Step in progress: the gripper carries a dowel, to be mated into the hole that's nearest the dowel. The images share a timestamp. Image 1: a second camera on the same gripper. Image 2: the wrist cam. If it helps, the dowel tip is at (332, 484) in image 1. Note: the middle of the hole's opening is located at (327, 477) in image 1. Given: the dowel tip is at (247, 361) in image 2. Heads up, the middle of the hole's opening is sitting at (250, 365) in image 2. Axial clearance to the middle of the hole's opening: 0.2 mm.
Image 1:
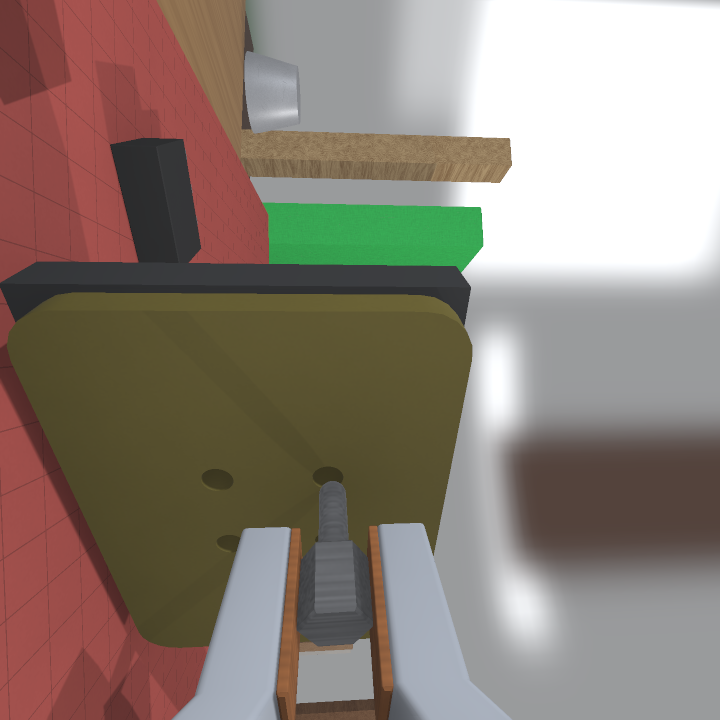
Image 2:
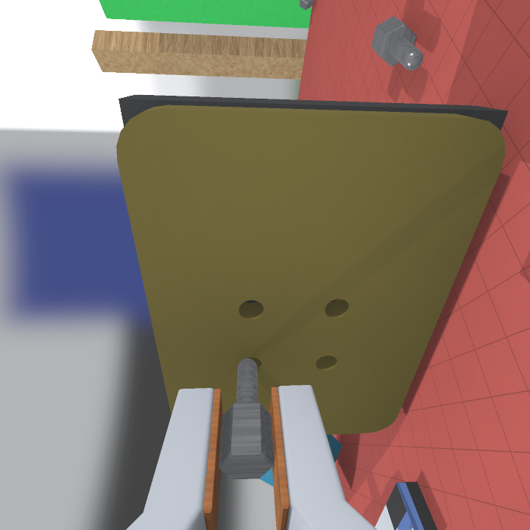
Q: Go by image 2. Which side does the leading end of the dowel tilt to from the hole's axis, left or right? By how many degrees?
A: 1° right
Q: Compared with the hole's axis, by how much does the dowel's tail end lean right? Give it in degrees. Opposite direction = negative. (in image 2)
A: -1
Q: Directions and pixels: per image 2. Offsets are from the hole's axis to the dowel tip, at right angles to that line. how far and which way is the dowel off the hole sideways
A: 1 mm left
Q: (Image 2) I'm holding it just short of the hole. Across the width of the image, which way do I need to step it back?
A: To the right.
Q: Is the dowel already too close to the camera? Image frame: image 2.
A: Yes
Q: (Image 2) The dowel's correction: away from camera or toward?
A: Away from the camera.
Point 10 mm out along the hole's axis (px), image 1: (327, 513)
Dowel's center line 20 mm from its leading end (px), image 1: (334, 564)
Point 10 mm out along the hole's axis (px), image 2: (251, 391)
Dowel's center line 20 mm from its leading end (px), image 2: (246, 419)
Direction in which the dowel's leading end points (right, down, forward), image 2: [-0.04, -0.53, 0.85]
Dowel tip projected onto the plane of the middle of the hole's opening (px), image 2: (247, 360)
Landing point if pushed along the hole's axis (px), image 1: (332, 484)
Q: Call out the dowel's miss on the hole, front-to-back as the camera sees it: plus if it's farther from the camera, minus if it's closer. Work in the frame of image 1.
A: +2 mm
